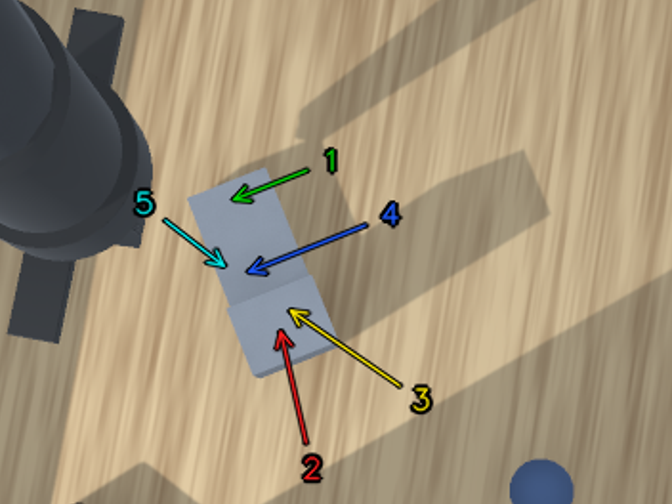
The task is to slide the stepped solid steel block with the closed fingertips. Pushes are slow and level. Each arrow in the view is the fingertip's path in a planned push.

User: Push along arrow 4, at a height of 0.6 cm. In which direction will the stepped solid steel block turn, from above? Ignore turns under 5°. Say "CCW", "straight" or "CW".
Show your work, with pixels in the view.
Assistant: The push goes from [365, 225] to [249, 271].
In the view, it goes mostly left.
The center of mass is at [272, 298].
The push's line passes above the center of mass.
Pushing left, above the center of mass, turns it counterclockwise.
Answer: CCW
